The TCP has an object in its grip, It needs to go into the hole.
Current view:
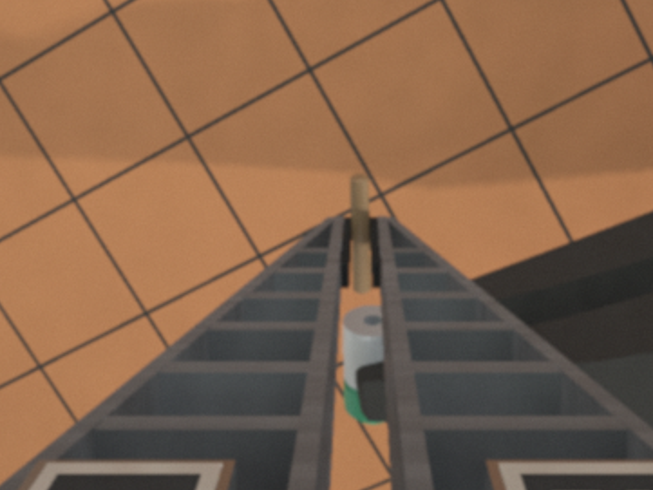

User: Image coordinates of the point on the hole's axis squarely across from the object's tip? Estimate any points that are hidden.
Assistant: (372, 293)
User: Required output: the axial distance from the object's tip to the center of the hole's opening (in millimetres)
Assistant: 7
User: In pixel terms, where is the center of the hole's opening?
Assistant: (372, 320)
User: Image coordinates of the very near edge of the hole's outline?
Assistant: (372, 325)
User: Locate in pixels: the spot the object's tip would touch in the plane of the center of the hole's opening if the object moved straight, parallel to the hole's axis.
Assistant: (362, 316)
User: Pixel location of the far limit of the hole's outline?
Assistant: (372, 315)
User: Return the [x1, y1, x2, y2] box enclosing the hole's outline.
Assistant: [363, 315, 382, 325]
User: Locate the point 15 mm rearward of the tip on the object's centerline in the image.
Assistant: (360, 233)
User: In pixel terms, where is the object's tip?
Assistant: (361, 290)
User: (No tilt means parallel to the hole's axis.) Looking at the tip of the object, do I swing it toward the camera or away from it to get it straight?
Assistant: Toward
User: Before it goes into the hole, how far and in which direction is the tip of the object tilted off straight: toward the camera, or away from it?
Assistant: 4° away from the camera
